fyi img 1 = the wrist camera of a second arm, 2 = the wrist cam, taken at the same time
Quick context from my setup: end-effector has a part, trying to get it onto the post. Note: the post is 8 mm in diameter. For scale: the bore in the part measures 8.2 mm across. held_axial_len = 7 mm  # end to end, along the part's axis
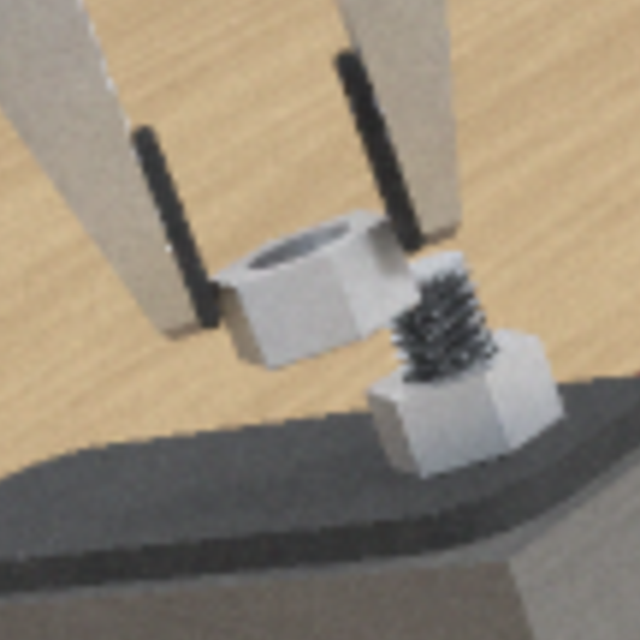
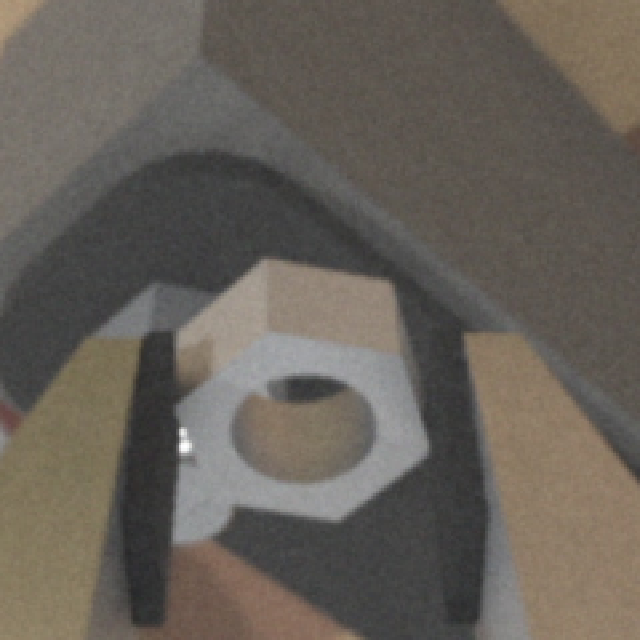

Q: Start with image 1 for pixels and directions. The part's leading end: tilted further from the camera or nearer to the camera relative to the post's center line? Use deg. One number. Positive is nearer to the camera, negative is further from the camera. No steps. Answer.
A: 0
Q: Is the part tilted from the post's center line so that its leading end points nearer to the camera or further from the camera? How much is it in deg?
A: 0°
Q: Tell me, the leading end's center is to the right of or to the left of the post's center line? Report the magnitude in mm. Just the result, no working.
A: 8 mm left
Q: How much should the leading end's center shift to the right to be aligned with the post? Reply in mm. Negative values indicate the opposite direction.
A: 8
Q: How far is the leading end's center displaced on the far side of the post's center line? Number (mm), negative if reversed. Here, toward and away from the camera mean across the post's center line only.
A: -13
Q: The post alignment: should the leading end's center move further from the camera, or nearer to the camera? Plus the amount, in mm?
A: 13 mm further
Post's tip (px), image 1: (417, 269)
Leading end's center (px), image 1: (331, 333)
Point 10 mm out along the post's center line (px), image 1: (375, 146)
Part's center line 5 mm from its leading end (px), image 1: (306, 270)
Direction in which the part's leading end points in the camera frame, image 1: [0.36, 0.87, 0.34]
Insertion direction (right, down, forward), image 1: [0.33, 0.88, 0.34]
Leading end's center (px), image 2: (300, 351)
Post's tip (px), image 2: (174, 504)
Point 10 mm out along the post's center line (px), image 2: (163, 628)
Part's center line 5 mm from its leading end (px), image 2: (303, 408)
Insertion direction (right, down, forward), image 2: [0.00, -0.56, 0.83]
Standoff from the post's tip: 0 mm
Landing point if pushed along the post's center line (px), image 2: (300, 348)
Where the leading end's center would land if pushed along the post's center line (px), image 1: (332, 337)
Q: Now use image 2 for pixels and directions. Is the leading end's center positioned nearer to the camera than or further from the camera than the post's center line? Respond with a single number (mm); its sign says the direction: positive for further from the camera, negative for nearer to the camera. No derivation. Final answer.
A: -13
